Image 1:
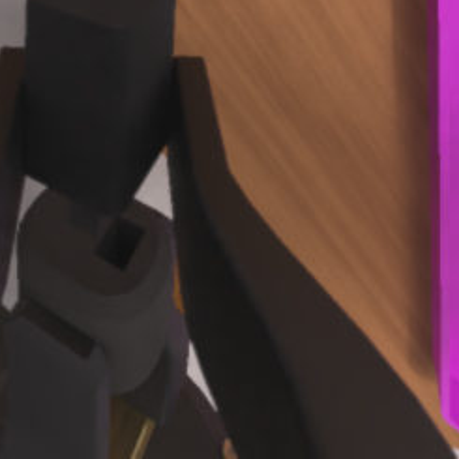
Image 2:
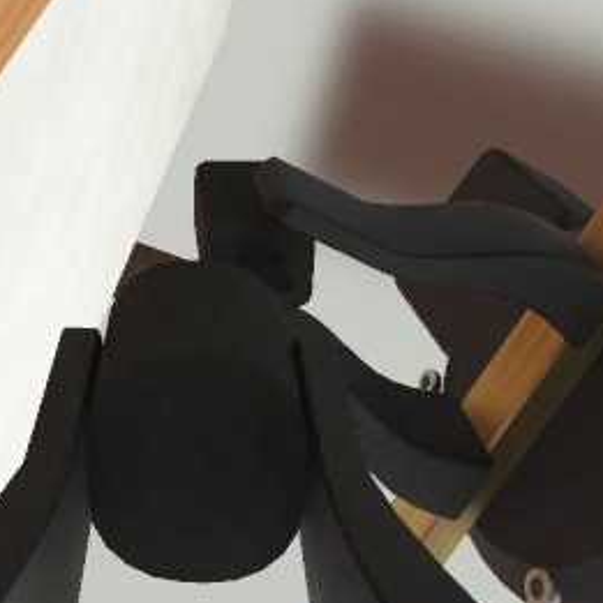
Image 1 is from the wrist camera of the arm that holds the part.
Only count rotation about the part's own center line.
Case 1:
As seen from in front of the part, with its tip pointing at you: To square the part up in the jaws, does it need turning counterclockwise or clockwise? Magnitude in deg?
clockwise, 28°
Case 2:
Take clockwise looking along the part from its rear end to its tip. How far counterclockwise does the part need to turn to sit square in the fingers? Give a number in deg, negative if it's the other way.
28
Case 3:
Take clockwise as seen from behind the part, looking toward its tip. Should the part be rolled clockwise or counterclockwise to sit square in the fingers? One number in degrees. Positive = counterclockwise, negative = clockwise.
28
